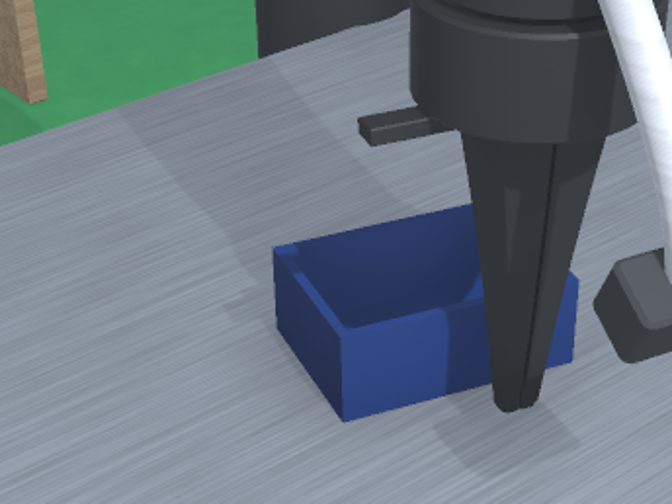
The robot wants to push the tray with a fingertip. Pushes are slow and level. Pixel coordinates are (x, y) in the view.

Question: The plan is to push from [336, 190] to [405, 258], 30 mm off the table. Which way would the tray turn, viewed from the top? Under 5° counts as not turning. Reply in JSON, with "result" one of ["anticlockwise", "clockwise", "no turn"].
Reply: {"result": "no turn"}
